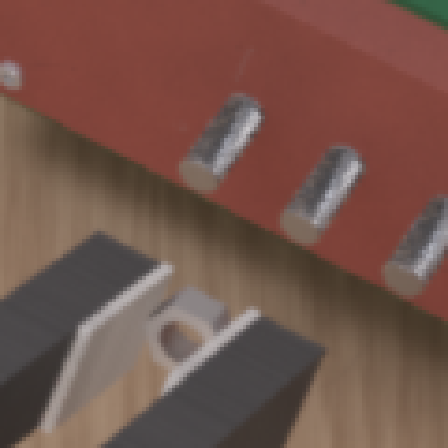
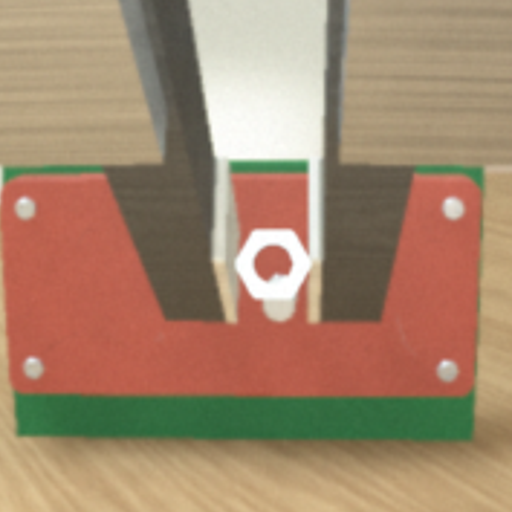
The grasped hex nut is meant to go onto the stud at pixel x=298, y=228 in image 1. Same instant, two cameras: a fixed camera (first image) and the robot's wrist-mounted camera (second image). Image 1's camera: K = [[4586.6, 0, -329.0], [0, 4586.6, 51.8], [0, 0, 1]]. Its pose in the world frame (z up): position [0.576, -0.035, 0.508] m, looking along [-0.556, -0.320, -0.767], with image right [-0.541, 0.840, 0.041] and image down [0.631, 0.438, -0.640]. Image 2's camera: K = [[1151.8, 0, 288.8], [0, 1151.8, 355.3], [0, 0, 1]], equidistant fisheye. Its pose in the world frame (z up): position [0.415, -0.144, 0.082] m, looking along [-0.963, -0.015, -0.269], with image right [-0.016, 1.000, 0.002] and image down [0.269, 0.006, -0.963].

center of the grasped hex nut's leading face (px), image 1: (199, 322)
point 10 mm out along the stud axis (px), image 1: (263, 278)
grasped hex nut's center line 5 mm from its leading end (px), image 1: (182, 343)
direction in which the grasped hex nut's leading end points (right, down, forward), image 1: [0.51, -0.46, 0.73]
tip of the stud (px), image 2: (279, 306)
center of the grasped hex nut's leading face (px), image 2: (273, 265)
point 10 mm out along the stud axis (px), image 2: (277, 319)
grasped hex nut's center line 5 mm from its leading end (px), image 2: (273, 263)
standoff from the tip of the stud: 31.0 mm
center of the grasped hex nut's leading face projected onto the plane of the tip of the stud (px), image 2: (278, 232)
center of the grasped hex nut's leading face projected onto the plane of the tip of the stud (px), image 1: (313, 163)
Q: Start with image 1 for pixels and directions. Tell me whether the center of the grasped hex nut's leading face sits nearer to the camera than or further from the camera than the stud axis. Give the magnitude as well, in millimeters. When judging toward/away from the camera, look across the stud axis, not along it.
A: 13.3 mm nearer
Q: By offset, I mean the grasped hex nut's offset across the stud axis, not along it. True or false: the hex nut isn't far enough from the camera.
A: True
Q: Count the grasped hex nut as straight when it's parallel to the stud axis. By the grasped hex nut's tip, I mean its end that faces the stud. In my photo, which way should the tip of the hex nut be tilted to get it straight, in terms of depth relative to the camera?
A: Toward the camera
